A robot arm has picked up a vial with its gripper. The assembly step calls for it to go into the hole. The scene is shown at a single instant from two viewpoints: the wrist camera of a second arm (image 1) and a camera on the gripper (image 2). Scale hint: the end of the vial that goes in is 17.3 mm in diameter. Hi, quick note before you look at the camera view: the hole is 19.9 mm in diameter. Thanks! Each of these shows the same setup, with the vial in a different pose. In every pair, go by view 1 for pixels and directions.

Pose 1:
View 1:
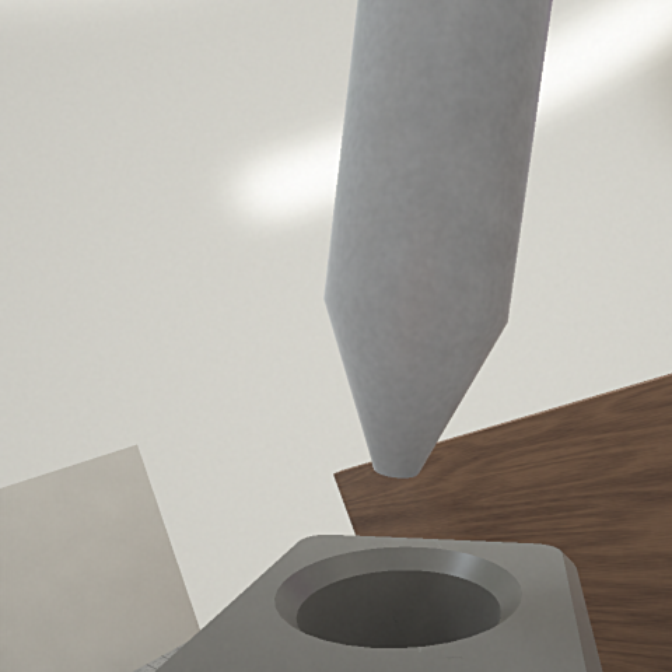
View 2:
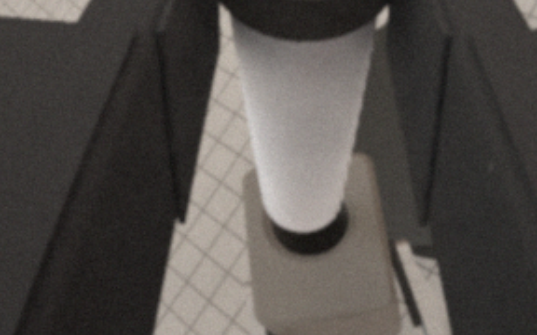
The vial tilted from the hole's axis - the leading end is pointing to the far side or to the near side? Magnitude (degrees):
far side, 6°
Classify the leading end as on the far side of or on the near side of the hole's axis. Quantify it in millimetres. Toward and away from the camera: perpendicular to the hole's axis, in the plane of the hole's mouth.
near side, 2 mm
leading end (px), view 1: [396, 470]

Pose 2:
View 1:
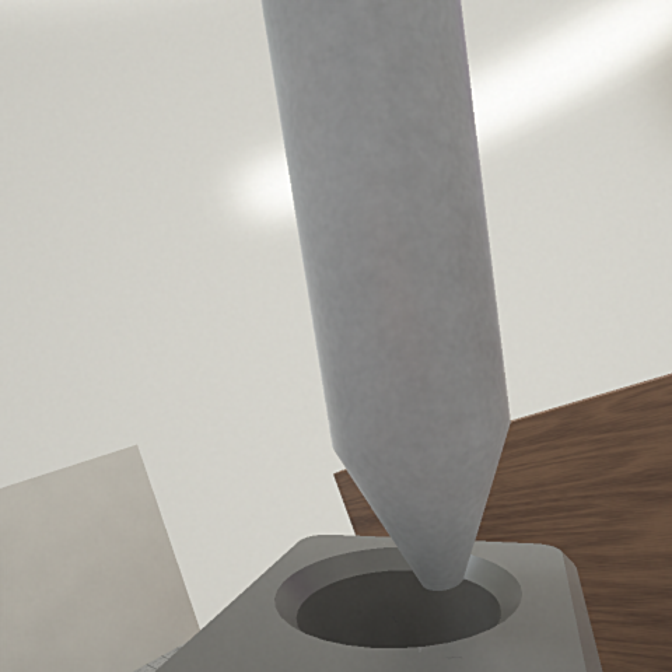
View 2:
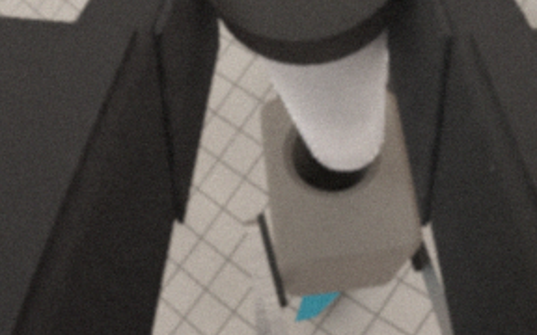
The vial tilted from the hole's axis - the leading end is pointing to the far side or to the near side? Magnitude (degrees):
far side, 8°
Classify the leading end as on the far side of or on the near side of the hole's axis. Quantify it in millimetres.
far side, 1 mm
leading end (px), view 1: [442, 578]

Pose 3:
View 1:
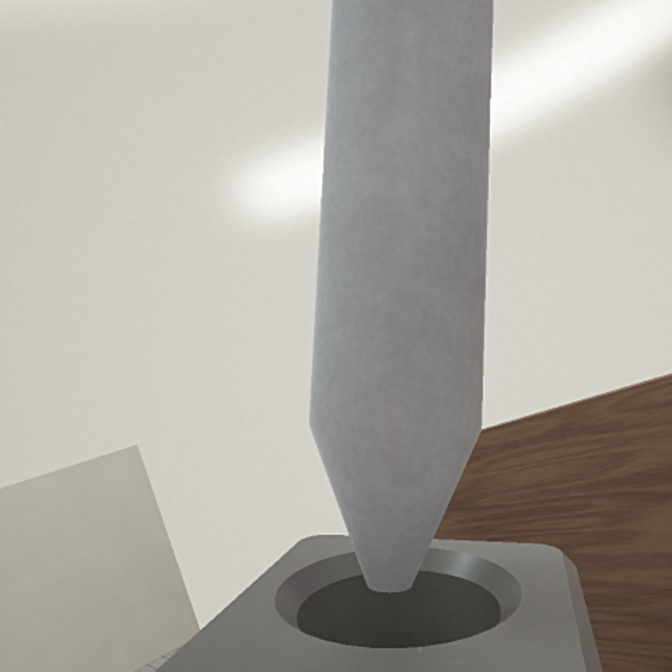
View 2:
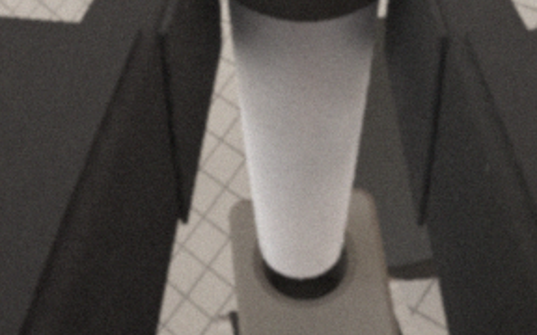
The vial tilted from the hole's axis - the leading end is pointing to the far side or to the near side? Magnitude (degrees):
near side, 5°
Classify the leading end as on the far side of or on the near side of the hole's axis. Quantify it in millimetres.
0 mm
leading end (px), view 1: [389, 585]

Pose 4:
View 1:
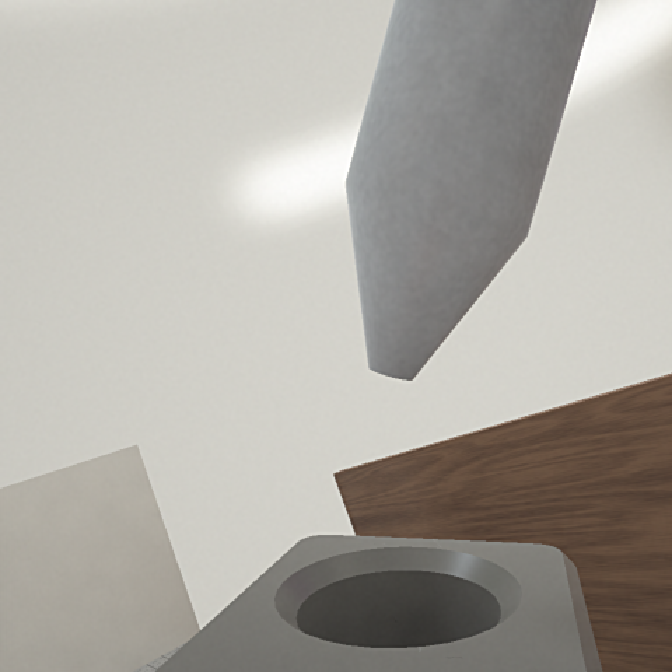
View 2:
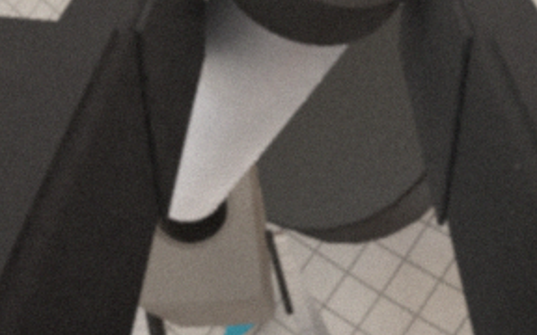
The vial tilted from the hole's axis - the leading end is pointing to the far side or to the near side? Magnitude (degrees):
far side, 6°
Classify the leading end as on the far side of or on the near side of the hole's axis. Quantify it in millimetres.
near side, 3 mm
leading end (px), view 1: [390, 373]

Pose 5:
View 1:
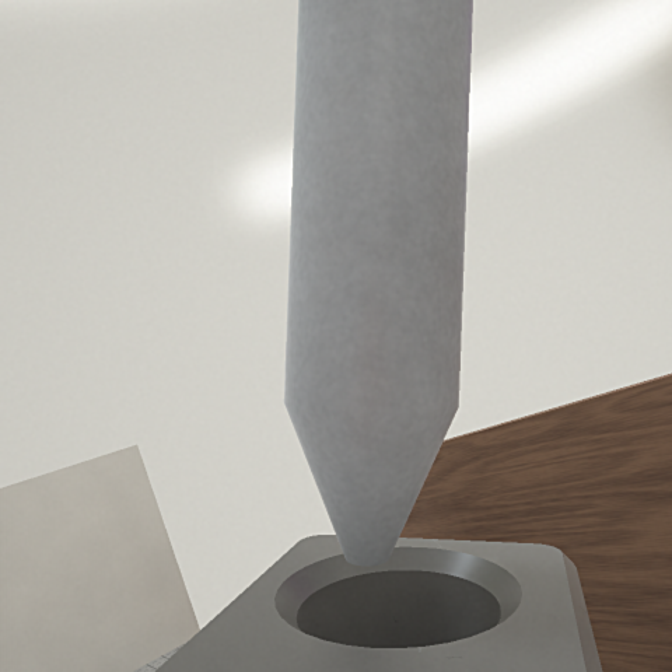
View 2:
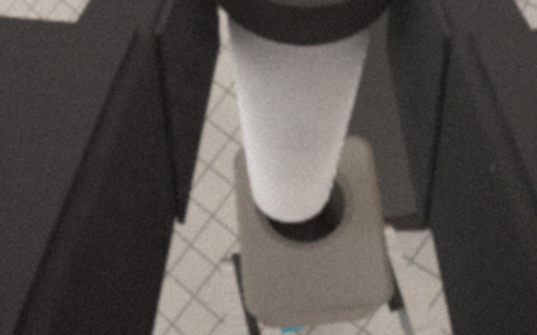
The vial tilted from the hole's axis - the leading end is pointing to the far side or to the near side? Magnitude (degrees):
0°
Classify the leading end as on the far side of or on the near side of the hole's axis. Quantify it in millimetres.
far side, 1 mm
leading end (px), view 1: [367, 558]
